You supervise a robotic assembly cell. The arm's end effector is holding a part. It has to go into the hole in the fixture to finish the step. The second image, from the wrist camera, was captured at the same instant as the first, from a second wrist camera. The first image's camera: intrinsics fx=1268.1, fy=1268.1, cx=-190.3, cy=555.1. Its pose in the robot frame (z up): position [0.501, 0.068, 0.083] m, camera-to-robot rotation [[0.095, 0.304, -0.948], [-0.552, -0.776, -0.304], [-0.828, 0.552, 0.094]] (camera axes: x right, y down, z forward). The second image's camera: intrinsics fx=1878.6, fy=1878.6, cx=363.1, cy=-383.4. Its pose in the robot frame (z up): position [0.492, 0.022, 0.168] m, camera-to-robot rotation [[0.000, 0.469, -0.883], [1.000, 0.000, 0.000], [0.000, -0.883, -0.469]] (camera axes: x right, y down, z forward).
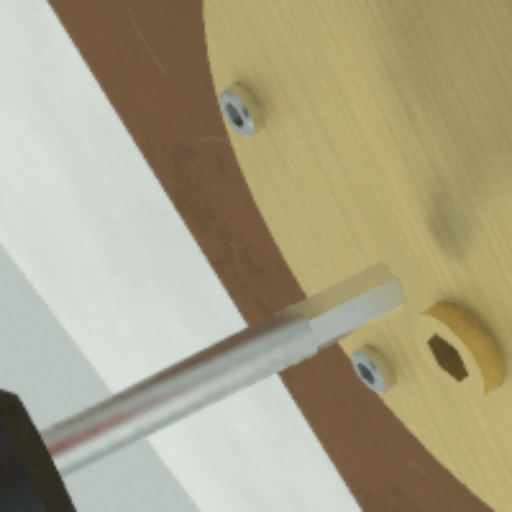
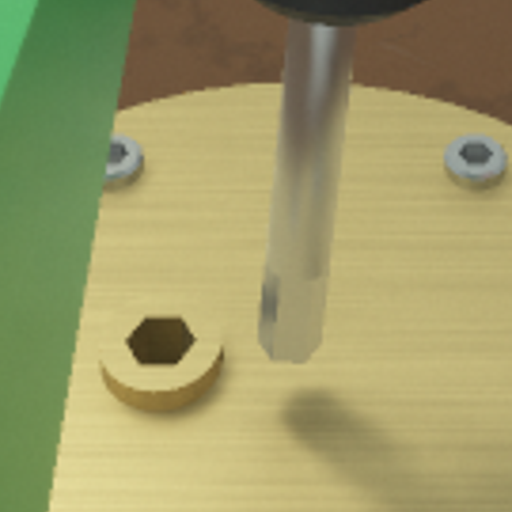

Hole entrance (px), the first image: x=447, y=357
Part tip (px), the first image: x=393, y=284
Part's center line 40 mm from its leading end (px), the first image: x=47, y=456
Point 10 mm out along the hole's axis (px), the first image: x=369, y=408
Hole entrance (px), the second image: x=160, y=340
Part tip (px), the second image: x=288, y=344
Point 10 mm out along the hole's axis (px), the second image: x=155, y=263
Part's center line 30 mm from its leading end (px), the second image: x=317, y=72
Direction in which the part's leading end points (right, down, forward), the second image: [-0.10, 0.92, 0.38]
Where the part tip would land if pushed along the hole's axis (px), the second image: x=289, y=368
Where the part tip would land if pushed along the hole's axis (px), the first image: x=419, y=267

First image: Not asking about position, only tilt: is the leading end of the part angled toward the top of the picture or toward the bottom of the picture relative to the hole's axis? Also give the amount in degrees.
Down, 7 degrees

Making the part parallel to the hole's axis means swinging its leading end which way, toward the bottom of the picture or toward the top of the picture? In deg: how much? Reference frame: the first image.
Up, 7 degrees

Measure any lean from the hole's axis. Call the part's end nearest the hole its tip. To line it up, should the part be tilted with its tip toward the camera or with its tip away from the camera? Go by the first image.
Tilt it 3° with its tip away from the camera.

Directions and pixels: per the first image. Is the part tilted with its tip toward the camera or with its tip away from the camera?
It's tilted 3° with its tip toward the camera.

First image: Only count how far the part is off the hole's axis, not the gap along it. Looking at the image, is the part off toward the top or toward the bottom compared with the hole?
It's off toward the top of the image.

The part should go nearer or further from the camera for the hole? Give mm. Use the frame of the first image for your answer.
Further, 7.9 mm.

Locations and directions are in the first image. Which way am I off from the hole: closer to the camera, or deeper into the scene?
Closer to the camera.

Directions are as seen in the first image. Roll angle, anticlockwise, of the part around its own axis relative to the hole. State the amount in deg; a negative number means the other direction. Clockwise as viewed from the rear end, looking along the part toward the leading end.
0
